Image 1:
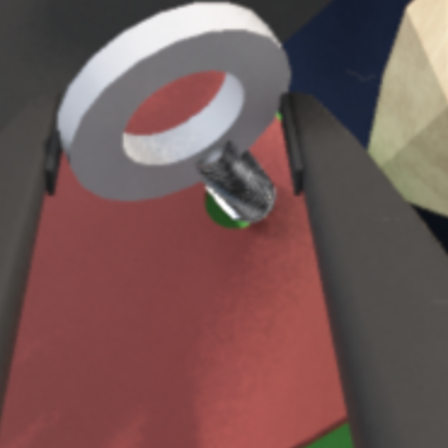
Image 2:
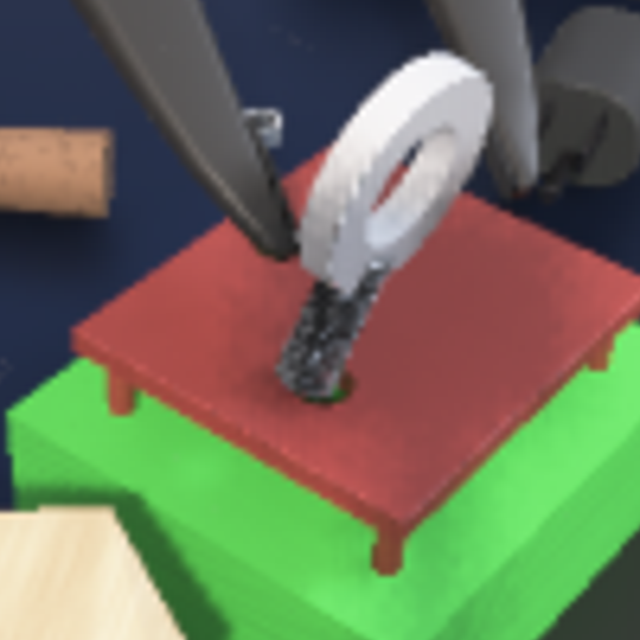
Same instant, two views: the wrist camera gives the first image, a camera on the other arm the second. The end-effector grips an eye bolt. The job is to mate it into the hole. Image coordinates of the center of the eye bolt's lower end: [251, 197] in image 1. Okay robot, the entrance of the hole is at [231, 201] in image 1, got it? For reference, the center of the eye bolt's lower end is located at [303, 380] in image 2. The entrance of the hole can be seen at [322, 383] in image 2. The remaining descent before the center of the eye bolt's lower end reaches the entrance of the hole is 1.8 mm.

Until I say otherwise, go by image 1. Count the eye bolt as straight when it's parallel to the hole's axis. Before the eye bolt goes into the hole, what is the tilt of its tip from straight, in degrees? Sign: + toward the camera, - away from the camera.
-3.7°

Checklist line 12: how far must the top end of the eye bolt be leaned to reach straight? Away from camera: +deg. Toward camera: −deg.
3.7°

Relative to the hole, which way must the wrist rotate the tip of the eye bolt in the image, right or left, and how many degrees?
Left, 20.9 degrees

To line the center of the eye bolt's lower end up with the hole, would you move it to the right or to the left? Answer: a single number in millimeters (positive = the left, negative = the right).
3

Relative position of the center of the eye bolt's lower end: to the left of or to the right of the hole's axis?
right
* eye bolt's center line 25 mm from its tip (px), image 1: [205, 140]
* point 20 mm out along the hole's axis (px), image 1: [236, 153]
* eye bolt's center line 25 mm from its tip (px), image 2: [362, 251]
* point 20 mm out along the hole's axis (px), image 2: [328, 286]
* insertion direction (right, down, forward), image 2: [-0.02, 0.74, 0.67]
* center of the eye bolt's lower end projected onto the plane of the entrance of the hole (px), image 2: [302, 389]
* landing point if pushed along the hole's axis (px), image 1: [250, 201]
